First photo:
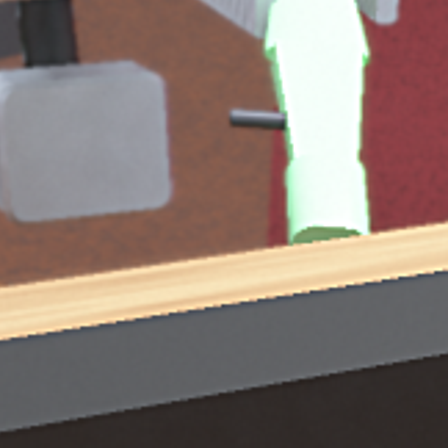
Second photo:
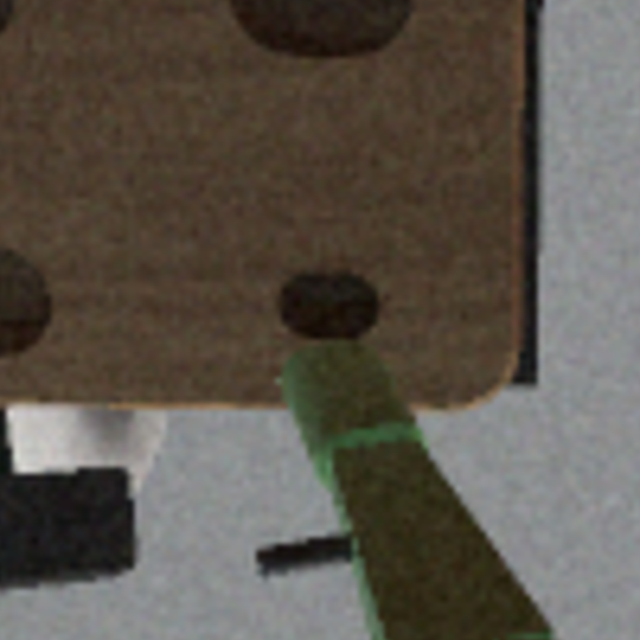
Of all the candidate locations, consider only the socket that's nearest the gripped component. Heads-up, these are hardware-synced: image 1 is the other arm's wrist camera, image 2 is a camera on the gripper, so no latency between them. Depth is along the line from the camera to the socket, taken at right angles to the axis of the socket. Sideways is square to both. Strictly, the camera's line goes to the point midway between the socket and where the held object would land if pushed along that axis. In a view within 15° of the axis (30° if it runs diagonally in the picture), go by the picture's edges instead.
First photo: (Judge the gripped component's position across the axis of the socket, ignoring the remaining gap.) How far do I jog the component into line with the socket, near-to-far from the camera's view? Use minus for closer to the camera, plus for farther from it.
-1.5 mm

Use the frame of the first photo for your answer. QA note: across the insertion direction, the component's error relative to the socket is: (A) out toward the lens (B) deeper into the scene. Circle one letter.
B

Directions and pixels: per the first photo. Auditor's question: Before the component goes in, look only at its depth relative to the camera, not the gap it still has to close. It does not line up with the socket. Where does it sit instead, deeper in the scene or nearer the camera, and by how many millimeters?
Deeper in the scene, 1.5 mm

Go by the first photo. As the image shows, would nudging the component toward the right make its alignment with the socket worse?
Yes

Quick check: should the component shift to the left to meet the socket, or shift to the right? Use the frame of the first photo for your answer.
It should shift to the left.

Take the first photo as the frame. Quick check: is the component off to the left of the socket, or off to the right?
It's off to the right.

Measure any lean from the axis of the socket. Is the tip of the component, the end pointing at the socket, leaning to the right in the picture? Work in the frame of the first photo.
No

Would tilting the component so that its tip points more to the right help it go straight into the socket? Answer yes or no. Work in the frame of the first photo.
yes

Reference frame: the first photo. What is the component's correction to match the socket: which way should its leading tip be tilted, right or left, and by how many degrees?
Right, 23 degrees
